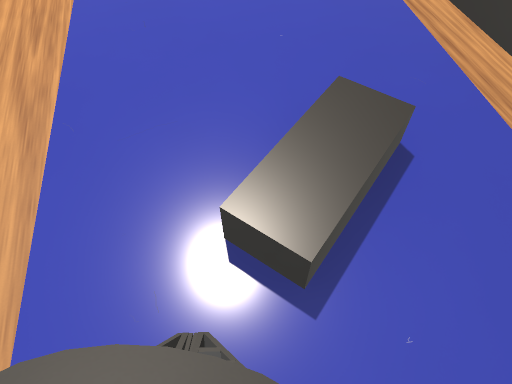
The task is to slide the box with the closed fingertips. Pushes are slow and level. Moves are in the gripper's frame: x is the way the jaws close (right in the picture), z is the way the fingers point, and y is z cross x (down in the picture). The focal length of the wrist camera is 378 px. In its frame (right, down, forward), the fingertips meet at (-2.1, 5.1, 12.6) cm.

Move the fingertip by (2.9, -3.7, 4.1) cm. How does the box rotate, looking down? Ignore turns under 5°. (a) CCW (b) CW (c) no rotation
b

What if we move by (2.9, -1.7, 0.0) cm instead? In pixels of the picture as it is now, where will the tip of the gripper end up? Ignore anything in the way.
(280, 294)

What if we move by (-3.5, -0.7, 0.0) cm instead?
(87, 326)

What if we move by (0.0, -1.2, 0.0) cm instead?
(192, 311)
